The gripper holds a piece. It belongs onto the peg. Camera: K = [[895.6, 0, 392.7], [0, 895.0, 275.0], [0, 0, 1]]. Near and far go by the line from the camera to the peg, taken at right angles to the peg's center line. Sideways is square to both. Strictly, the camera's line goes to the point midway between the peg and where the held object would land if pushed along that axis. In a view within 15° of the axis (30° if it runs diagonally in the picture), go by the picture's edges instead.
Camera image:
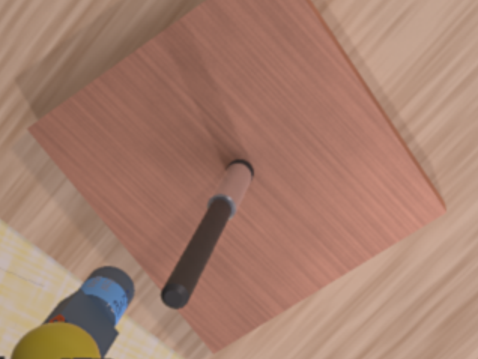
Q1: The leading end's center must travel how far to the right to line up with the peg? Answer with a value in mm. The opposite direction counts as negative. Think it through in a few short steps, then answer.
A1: Leading end at (111, 287), peg at (173, 298)
Gap along the axis ≈ 0.2 mm
Pushed straight on, it lands at (111, 287)
Its miss has a component of 59.1 px to the left
Scale that way ≈ 4.21 px/mm
Offset = 59.1 / 4.21 = 14.0 mm
=> 14.0
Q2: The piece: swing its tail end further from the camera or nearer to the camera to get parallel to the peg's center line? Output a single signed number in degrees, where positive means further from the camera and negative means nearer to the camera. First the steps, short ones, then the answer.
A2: Leading end at (111, 287)
30 mm back along its center line: (70, 344)
If it were straight, that would be at (70, 345)
The difference has a component of 0.1 px nearer to the camera
At about 4.04 px/mm, that's 0.1 / 4.04 = 0.0 mm
Its tail end leans asin(0.0 / 30) = 0° that way
=> 0
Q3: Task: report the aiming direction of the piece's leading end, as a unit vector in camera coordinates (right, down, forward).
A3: [0.00, -0.39, 0.92]
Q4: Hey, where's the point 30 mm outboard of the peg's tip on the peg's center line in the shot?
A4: (142, 357)
